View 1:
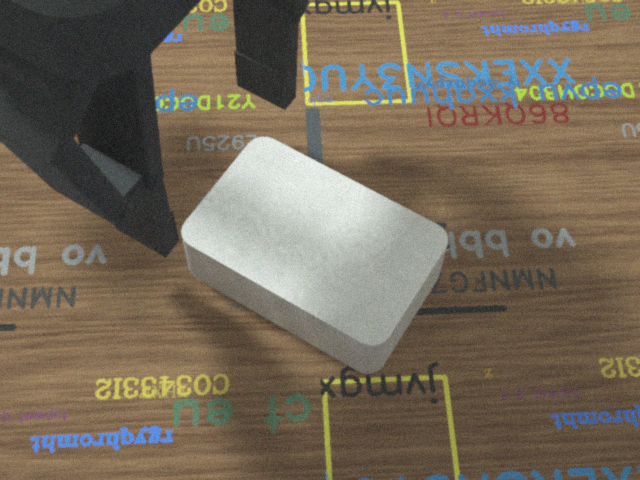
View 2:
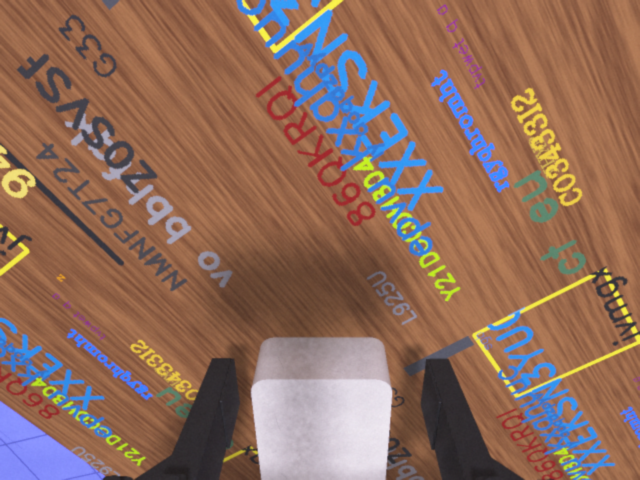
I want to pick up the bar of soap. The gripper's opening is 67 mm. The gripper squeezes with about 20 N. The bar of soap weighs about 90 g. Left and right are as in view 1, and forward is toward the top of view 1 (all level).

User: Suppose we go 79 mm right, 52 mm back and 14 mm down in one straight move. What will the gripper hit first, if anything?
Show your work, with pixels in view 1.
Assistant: Path of the gripper's tip: [209, 159] to [428, 307]
Height above the table: 31 mm to 17 mm
Nothing is in the way.
Answer: Nothing
